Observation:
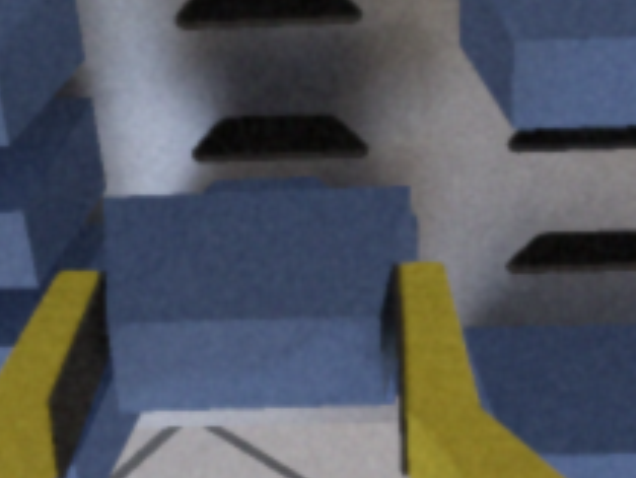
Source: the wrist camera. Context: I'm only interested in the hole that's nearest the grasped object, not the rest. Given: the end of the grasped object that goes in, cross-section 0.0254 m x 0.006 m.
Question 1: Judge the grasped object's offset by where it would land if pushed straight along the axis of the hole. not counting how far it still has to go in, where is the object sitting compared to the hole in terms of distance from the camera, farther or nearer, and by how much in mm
farther, 3.5 mm

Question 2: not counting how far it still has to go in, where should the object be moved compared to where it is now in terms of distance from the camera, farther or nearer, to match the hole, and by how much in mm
nearer, 3.5 mm

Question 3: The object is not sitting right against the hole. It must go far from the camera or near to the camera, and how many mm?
Near to the camera, by 3.5 mm.

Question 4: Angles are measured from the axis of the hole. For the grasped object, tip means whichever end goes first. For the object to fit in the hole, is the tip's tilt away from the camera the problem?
Yes

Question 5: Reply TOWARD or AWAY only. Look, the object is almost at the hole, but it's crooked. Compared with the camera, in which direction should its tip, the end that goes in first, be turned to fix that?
TOWARD

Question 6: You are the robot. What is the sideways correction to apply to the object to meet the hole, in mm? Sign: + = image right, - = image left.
+1.0 mm

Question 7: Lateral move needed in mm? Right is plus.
1.0 mm
